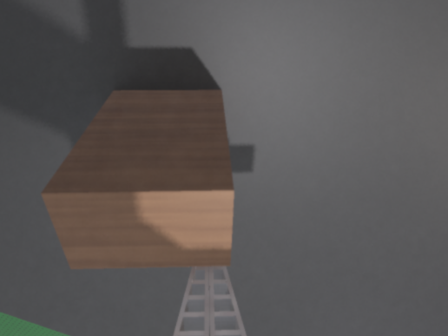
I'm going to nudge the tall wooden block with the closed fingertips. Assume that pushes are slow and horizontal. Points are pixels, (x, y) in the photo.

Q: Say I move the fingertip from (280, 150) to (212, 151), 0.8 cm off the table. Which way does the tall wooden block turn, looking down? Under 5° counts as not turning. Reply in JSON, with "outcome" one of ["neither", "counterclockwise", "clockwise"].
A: {"outcome": "clockwise"}
